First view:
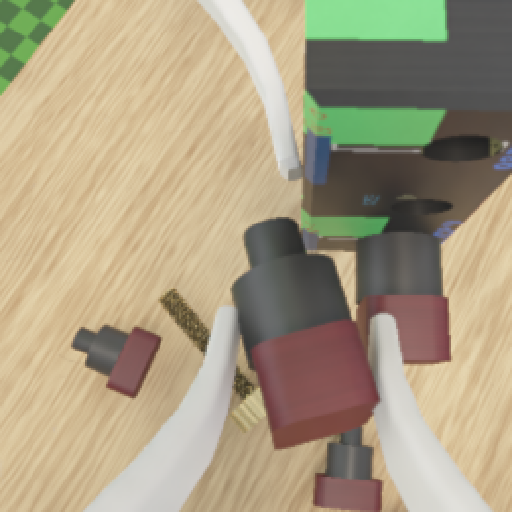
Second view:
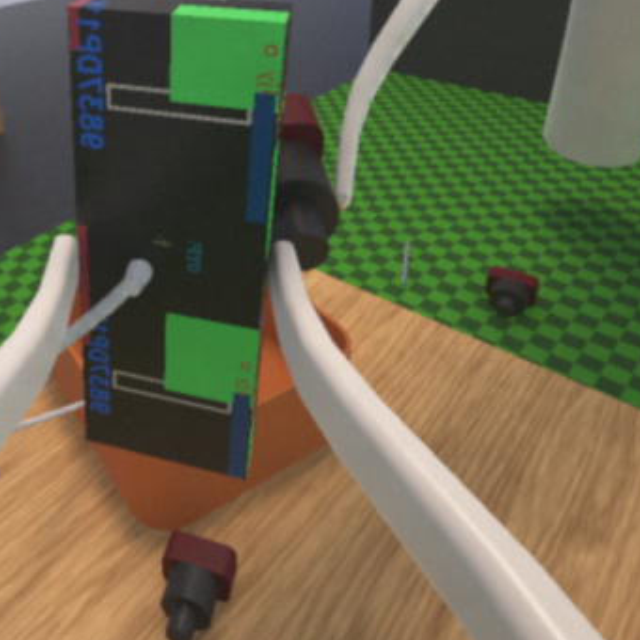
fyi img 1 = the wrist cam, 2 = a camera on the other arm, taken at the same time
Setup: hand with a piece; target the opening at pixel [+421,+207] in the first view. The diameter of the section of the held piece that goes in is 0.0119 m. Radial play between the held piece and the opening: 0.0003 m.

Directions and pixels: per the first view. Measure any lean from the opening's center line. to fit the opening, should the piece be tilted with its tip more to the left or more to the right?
right

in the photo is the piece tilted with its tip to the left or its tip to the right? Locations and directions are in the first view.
left

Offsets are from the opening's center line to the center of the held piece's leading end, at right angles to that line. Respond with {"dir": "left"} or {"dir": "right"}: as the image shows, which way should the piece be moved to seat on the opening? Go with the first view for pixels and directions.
{"dir": "right"}

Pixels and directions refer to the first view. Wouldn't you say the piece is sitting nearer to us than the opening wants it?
No

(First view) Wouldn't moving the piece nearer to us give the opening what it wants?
Yes

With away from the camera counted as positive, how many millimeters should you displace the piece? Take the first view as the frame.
-2 mm

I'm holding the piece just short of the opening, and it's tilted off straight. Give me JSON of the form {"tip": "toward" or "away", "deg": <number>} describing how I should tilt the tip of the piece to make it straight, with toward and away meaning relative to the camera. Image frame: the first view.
{"tip": "toward", "deg": 9}

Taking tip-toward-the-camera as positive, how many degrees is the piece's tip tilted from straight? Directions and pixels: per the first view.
-9 degrees
